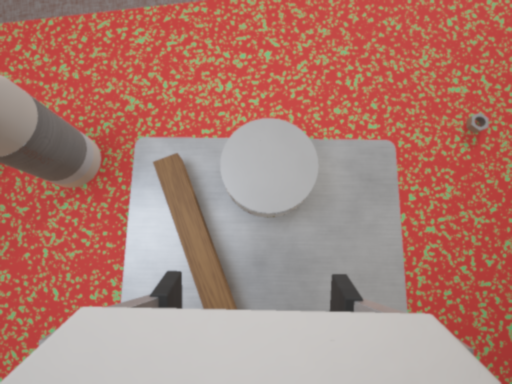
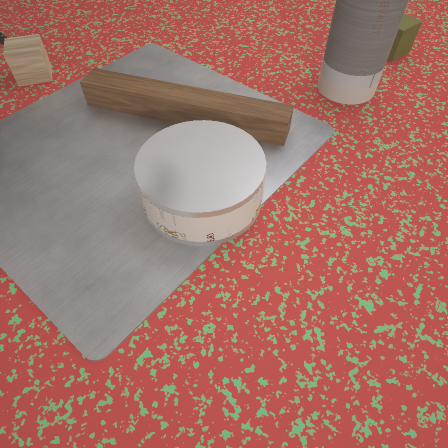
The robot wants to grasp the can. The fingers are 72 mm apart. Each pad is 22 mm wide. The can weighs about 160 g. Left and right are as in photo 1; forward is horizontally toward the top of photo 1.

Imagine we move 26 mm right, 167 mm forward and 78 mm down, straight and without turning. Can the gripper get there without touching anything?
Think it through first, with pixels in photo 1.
Path of the gripper's tip: (256, 296) to (287, 72)
Height above the table: 144 mm to 67 mm
Nothing is in the way.
Answer: Yes
